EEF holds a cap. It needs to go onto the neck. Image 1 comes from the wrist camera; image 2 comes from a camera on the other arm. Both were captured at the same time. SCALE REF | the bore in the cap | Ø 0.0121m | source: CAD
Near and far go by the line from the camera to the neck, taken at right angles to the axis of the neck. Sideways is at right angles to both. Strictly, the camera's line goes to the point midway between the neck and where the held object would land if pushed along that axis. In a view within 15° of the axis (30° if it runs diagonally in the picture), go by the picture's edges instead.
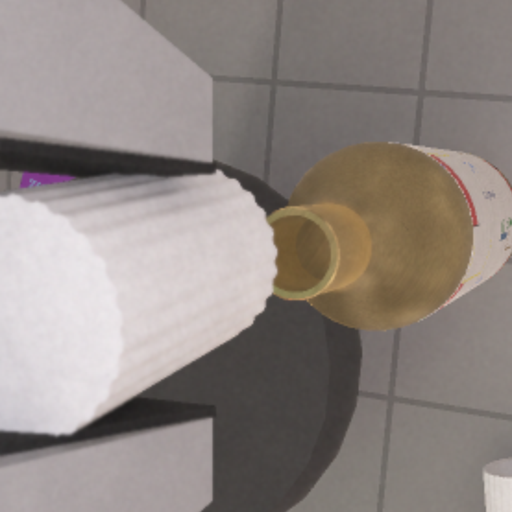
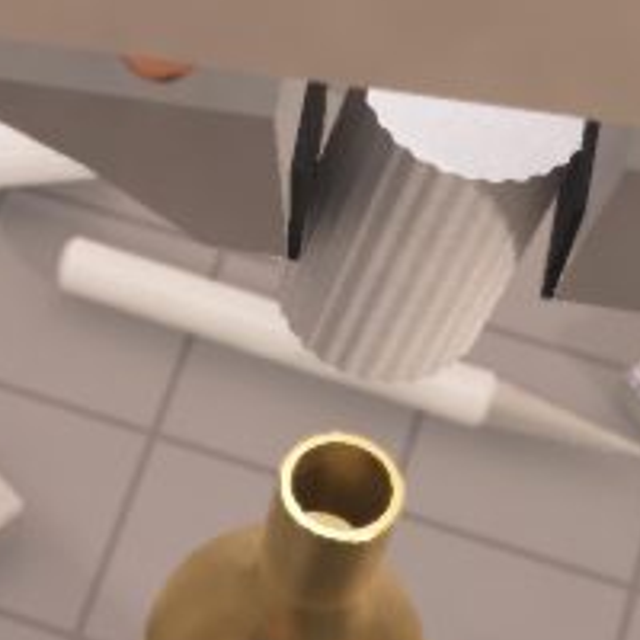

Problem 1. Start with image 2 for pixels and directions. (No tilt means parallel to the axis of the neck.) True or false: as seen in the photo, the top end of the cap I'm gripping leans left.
False

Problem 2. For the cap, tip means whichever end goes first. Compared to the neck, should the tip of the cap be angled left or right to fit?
Right.

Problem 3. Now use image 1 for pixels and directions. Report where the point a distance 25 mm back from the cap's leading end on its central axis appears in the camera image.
(36, 311)

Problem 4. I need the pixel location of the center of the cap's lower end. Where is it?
(191, 255)

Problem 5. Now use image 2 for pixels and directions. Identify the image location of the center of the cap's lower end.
(378, 294)

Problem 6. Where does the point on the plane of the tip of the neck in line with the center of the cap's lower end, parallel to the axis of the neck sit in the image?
(321, 474)

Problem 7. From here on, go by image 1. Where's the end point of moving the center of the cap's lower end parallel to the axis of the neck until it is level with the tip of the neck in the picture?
(299, 237)

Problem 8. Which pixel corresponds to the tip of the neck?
(294, 253)

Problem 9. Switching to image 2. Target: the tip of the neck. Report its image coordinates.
(341, 485)

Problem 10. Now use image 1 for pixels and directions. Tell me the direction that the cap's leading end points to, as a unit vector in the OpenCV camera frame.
[0.30, -0.18, 0.94]

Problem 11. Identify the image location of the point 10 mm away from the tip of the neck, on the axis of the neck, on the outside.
(264, 260)
